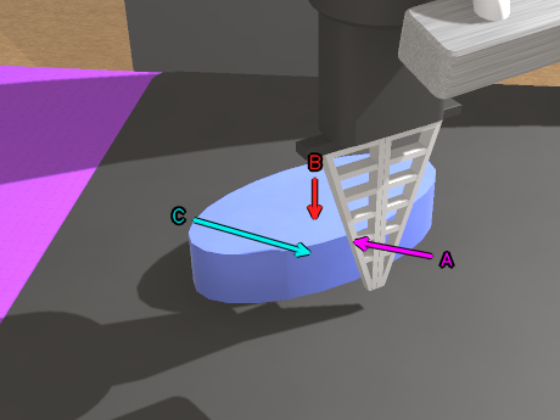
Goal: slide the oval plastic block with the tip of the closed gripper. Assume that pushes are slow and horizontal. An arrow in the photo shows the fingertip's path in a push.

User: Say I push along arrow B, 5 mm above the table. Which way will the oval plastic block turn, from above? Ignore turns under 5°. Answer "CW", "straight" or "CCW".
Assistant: straight
